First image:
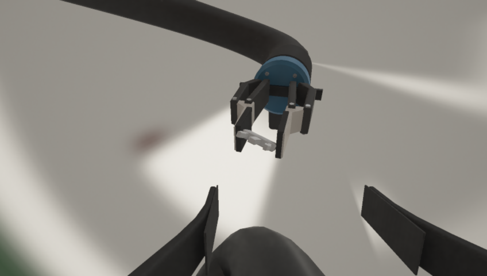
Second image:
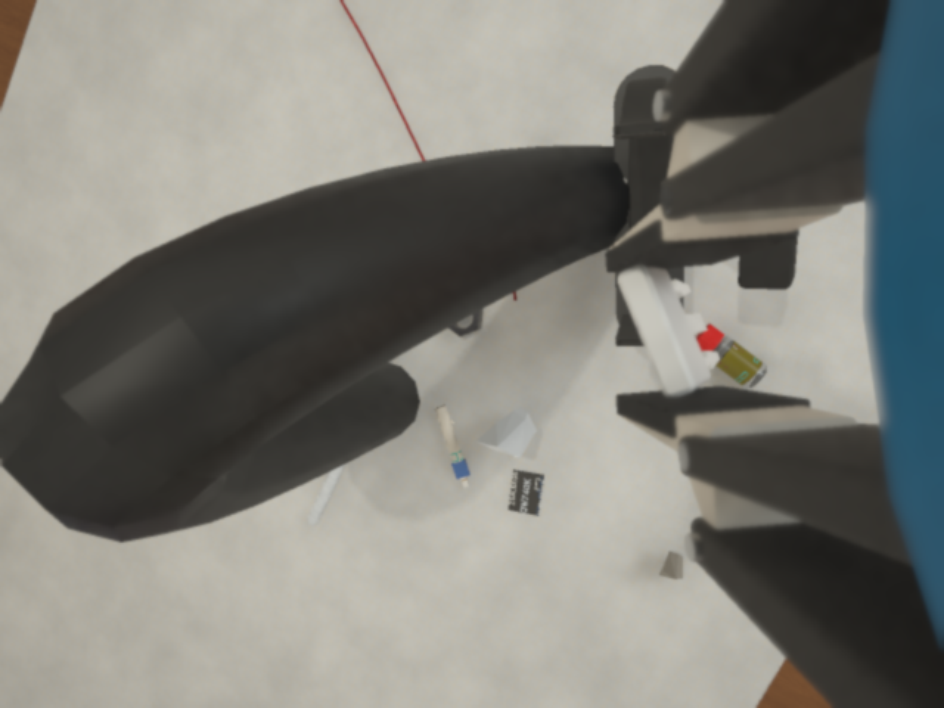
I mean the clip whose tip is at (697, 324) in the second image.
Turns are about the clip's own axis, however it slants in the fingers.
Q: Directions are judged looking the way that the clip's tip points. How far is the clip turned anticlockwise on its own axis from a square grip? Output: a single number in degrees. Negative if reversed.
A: 18.0
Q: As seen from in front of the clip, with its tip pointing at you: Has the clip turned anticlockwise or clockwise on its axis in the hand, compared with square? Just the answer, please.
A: Clockwise
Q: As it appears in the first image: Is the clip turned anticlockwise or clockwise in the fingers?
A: Clockwise
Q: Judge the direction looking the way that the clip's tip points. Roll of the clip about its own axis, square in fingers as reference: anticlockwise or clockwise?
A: Anticlockwise
